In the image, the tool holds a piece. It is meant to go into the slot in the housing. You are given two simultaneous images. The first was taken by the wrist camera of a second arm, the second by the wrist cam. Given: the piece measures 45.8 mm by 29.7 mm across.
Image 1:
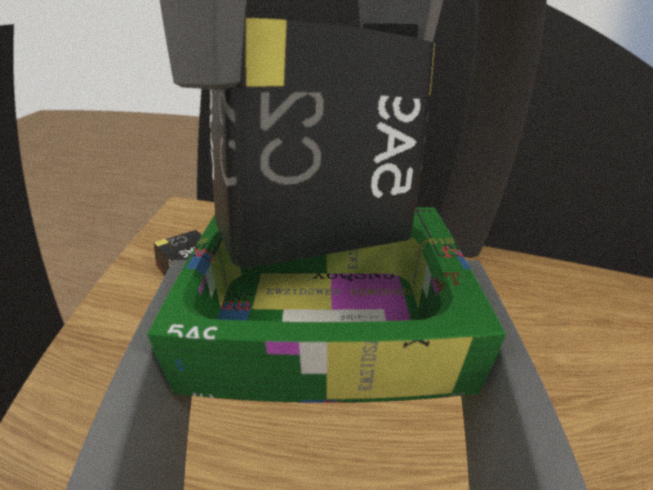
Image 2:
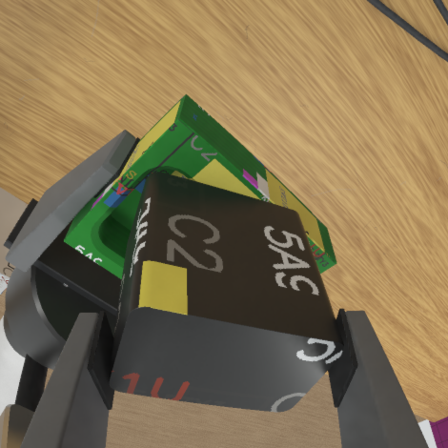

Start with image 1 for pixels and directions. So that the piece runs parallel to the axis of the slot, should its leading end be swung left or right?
right
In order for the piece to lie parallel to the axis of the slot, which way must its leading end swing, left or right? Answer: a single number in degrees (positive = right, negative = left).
3
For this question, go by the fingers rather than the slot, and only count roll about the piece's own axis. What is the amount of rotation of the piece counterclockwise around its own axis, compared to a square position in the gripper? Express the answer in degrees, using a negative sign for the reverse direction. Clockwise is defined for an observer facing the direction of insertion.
-21
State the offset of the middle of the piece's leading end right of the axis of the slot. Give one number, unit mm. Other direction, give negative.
-2
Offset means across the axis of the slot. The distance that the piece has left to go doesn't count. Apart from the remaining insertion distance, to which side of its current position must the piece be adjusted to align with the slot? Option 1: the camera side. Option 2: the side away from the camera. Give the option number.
1
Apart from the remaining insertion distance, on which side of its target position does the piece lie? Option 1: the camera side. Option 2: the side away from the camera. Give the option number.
2
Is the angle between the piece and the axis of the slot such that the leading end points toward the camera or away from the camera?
toward
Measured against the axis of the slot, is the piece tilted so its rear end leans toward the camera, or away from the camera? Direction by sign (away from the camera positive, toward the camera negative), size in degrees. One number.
4
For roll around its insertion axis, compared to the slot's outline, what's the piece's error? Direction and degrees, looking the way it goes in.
Counterclockwise 25°
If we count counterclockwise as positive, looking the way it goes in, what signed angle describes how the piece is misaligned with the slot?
25°
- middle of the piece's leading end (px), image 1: (310, 227)
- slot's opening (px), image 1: (317, 261)
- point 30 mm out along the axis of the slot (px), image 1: (316, 131)
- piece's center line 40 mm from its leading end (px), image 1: (317, 67)
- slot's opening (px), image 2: (189, 253)
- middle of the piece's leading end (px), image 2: (212, 232)
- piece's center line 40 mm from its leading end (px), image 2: (222, 340)
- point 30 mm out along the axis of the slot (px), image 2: (182, 327)
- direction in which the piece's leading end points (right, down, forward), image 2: [-0.08, -0.70, 0.71]
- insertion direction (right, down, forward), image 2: [0.00, -0.71, 0.71]
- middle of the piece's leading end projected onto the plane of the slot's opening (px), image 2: (212, 227)
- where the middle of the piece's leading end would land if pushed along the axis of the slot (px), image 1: (310, 235)
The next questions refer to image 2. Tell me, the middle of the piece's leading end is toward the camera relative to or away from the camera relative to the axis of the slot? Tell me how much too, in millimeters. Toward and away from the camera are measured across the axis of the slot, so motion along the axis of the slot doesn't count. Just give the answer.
toward, 11 mm
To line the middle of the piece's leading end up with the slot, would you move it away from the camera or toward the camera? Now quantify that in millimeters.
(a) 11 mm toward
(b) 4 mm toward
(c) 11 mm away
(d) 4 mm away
c
